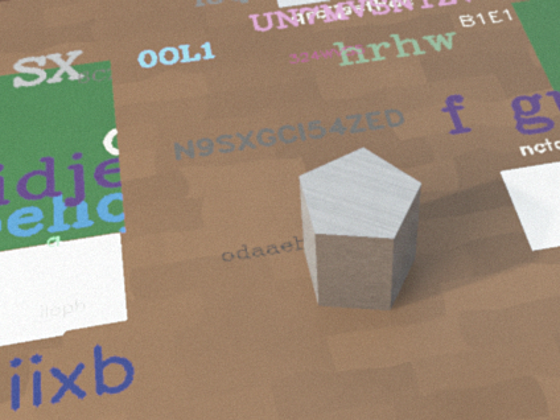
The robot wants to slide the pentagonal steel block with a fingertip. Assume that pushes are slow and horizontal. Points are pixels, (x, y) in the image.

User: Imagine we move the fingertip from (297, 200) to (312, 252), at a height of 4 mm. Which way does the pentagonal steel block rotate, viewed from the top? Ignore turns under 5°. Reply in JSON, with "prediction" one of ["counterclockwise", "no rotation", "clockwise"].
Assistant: {"prediction": "counterclockwise"}
